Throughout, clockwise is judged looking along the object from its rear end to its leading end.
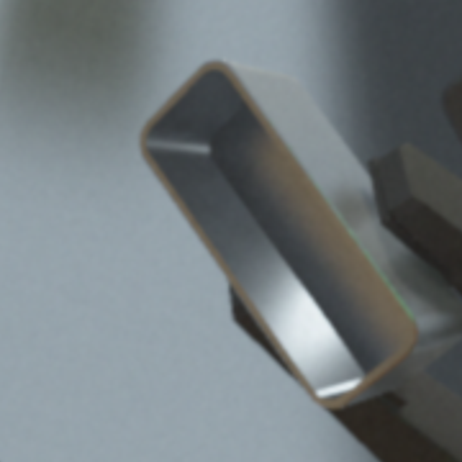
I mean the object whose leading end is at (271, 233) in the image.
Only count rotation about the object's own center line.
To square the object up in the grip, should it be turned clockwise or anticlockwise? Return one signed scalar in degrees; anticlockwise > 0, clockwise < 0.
9.1
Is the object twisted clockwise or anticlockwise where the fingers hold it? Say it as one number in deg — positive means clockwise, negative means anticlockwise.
9.1
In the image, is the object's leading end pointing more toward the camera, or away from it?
Toward
